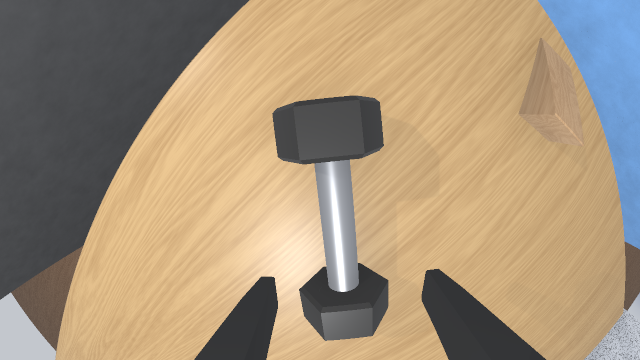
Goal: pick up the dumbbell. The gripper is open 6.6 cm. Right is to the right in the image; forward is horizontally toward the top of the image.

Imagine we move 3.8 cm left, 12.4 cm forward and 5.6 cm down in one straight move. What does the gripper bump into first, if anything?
Nothing

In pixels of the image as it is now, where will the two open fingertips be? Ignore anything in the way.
[227, 40] and [337, 31]

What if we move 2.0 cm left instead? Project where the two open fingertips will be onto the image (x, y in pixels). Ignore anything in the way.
[233, 287] and [380, 287]

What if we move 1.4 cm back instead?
[278, 314] and [418, 308]

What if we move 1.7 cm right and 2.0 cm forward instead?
[315, 252] and [465, 241]

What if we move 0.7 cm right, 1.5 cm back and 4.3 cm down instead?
[300, 269] and [407, 264]

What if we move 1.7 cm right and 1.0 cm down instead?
[316, 280] and [448, 270]

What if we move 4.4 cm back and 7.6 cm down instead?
[296, 278] and [382, 275]

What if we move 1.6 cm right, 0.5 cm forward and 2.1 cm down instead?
[314, 260] and [440, 252]
